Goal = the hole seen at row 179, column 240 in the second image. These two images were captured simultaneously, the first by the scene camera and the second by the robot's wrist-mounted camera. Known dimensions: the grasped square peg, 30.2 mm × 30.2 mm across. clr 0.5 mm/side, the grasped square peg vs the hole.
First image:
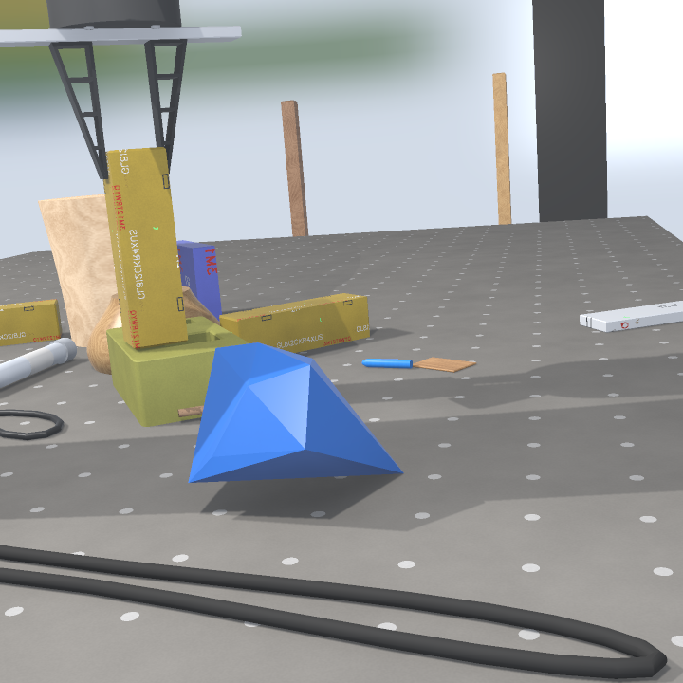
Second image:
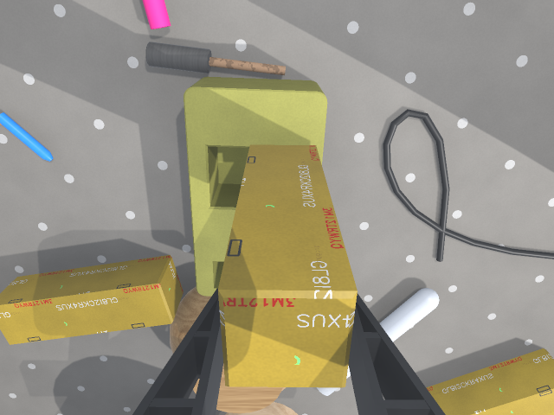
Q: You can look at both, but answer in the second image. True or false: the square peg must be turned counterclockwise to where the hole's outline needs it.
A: False
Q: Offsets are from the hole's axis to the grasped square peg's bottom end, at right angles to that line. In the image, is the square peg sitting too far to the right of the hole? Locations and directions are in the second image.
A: Yes
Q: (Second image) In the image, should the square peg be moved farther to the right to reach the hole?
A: No
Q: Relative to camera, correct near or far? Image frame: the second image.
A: Far
